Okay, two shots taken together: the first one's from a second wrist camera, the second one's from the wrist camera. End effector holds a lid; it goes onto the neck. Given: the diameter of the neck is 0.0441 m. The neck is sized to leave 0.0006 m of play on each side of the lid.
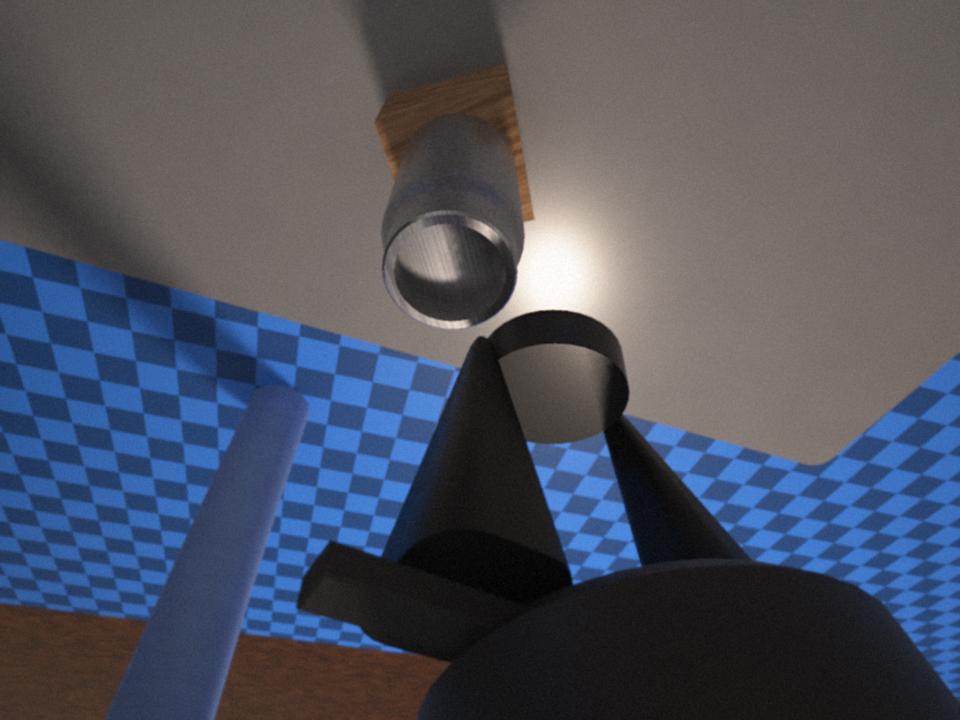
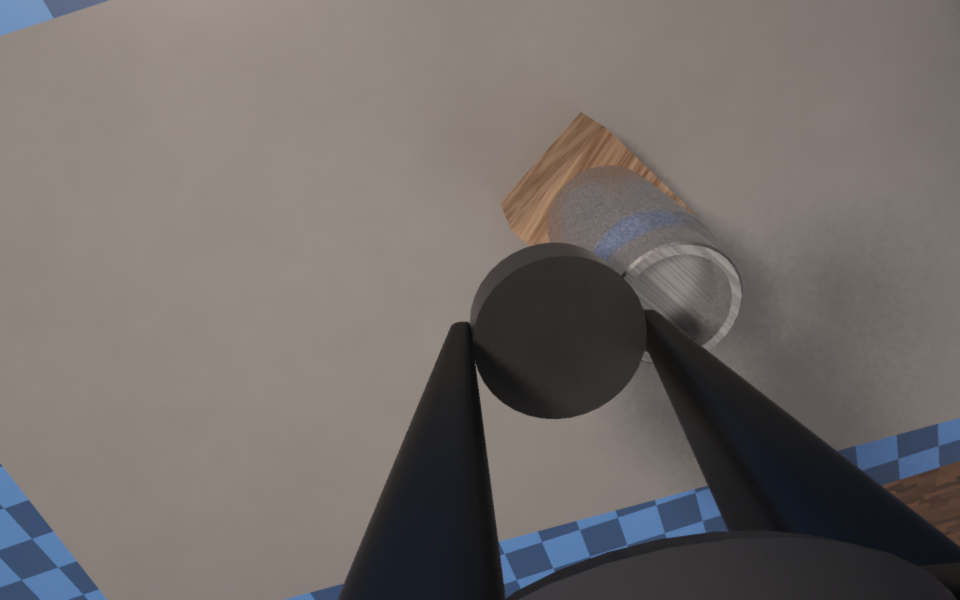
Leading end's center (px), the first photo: (550, 363)
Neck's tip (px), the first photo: (449, 275)
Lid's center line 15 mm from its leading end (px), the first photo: (551, 396)
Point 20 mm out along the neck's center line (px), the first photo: (446, 310)
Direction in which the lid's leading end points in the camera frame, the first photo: [0.06, -0.70, 0.71]
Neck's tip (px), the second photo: (676, 307)
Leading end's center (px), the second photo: (550, 321)
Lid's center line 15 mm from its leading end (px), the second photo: (559, 340)
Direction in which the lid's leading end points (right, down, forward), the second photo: [-0.06, -0.31, 0.95]
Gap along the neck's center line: 11.6 mm
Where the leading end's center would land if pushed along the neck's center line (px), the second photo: (543, 304)
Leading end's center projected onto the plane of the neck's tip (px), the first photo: (547, 342)
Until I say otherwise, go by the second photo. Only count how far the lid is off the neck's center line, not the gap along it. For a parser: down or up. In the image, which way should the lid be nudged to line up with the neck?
down
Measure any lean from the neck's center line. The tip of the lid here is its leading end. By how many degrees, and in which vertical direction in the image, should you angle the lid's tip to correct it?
6° up
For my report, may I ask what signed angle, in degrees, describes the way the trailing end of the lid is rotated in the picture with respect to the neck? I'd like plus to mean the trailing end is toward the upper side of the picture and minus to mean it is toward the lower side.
+6°
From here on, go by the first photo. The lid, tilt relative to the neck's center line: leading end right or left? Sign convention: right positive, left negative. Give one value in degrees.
4
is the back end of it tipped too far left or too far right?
left
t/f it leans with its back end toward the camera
false
